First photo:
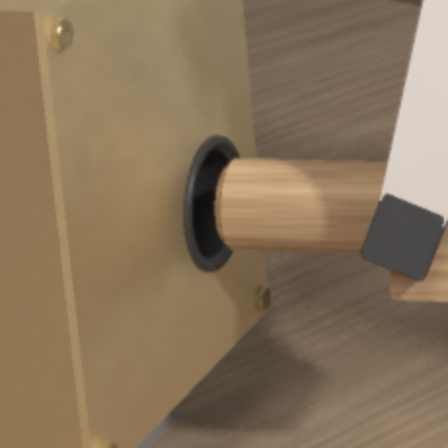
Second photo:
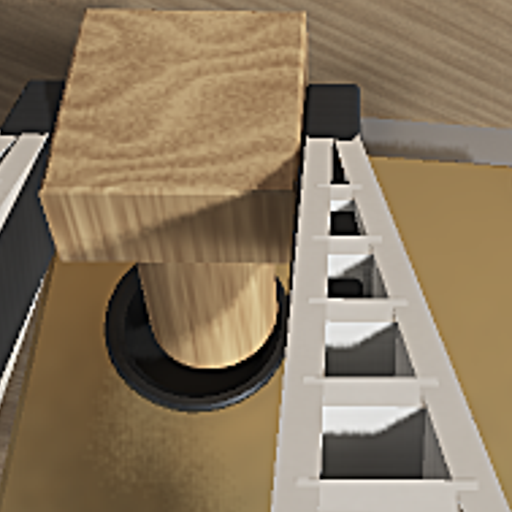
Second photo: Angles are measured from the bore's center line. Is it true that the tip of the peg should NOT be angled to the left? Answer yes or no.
no

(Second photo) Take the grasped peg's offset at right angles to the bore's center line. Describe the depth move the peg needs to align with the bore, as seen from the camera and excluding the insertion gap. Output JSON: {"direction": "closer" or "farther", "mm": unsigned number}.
{"direction": "farther", "mm": 1.1}

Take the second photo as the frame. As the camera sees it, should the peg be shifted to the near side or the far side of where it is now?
the far side

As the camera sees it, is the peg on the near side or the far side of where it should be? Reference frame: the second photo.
the near side

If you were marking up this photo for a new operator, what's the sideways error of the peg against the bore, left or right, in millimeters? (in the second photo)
Right, 2.2 mm

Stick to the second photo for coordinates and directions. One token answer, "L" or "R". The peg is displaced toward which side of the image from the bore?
R

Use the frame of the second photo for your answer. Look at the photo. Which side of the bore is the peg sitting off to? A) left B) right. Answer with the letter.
B
